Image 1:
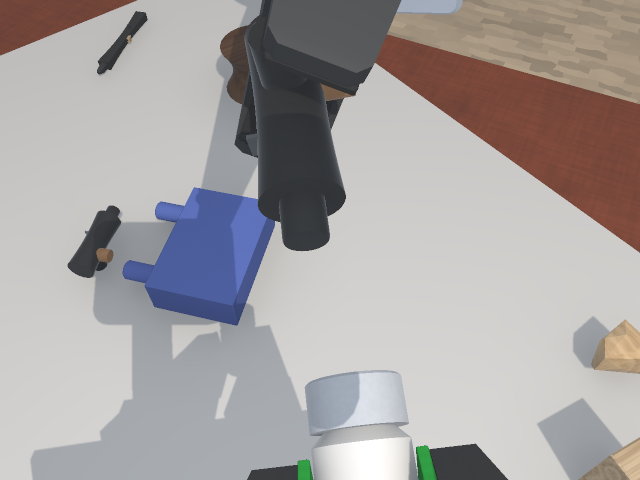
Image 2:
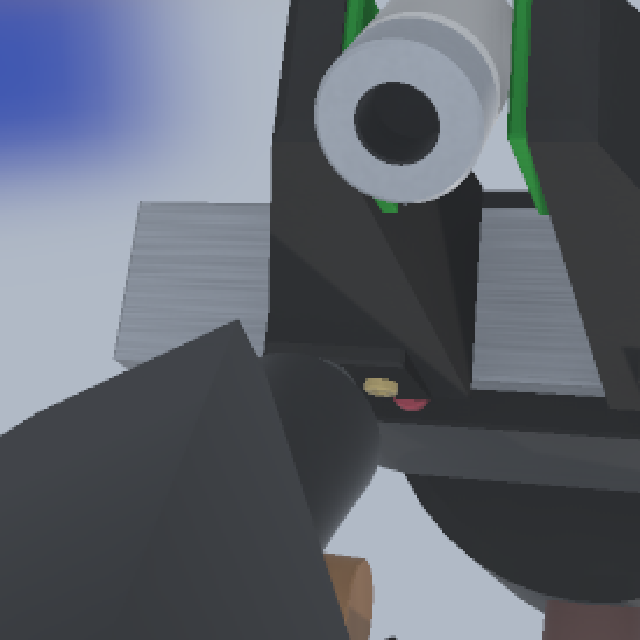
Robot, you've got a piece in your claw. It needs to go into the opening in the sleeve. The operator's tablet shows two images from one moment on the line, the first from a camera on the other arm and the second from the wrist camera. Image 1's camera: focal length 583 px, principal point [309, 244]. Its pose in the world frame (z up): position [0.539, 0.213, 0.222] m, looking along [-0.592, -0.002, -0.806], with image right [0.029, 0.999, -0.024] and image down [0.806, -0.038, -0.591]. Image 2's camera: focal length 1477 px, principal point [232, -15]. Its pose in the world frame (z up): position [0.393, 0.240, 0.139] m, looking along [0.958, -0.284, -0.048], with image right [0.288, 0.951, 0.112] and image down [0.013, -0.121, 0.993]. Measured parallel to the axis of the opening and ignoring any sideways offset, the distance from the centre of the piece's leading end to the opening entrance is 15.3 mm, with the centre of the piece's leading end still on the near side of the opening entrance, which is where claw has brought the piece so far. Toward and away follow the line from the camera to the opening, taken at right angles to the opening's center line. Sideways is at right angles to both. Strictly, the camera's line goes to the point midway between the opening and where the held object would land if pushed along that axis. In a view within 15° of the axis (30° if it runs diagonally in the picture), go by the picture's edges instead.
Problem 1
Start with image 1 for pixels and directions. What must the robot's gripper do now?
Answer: Tilt the piece's tail end 4 degrees to the near side, pivoting on its tip. Shift the piece 3.7 mm right and 15.0 mm to the far side. Then slide it straight in.
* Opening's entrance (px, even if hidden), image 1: [352, 379]
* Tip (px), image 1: [306, 241]
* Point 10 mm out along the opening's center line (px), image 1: [343, 310]
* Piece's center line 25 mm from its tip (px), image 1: [288, 86]
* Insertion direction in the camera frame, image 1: [0.11, 0.92, -0.38]
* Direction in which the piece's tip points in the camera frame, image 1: [0.11, 0.89, -0.44]
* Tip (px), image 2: [321, 397]
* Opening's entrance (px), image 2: [396, 123]
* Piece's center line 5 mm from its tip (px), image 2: [300, 428]
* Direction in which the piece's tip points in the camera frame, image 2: [0.33, -0.17, 0.93]
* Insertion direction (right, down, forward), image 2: [0.32, -0.24, 0.92]
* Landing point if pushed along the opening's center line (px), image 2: [371, 303]
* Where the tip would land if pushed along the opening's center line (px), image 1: [320, 363]
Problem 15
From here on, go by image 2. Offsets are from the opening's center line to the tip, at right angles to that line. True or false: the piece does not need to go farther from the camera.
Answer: True
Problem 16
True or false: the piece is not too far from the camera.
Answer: False
